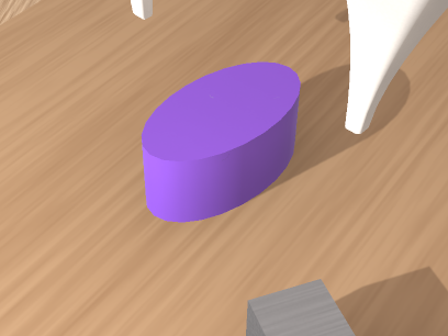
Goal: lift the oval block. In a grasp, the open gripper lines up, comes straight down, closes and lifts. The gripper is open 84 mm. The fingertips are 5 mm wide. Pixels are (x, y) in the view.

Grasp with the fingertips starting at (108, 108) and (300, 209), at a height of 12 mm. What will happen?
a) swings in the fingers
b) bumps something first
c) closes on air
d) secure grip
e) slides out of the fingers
d
